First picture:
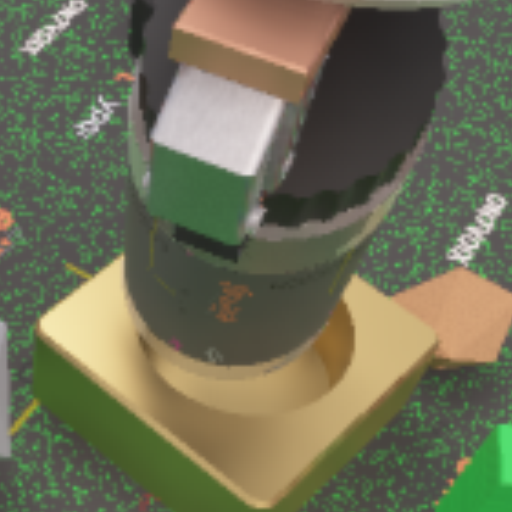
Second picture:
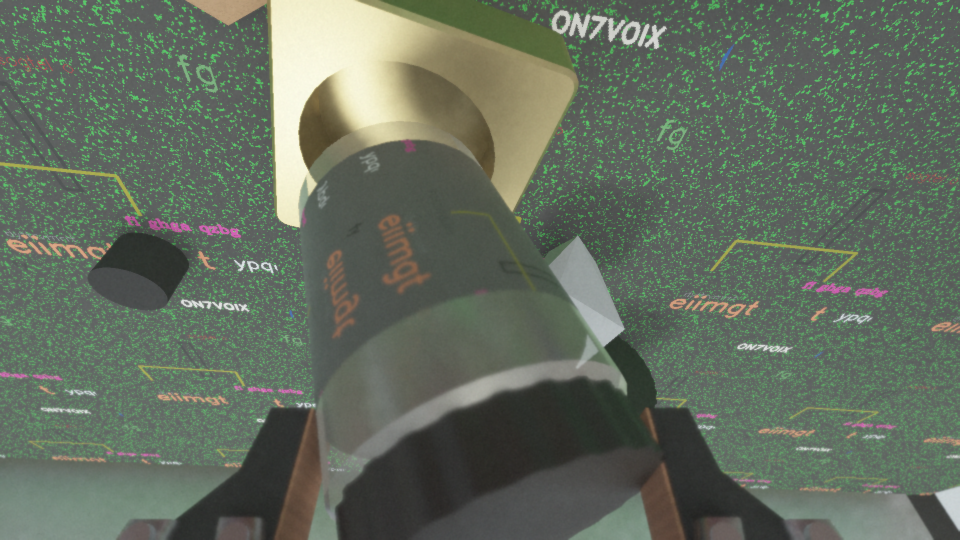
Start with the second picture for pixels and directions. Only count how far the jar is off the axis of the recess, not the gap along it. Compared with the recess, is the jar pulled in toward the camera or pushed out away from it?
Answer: Pushed out
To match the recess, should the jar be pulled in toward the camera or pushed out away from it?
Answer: Pulled in
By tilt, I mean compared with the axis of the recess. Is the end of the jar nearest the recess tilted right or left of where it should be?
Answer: left
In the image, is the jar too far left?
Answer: No
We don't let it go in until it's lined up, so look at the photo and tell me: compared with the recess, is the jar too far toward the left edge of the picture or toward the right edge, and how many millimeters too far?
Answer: Toward the right edge, 2.5 mm
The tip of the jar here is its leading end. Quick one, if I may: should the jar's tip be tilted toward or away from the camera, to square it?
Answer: Toward
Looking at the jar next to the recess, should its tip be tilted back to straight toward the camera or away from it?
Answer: Its tip should be tilted back toward the camera.
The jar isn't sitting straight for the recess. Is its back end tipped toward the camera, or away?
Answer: Toward
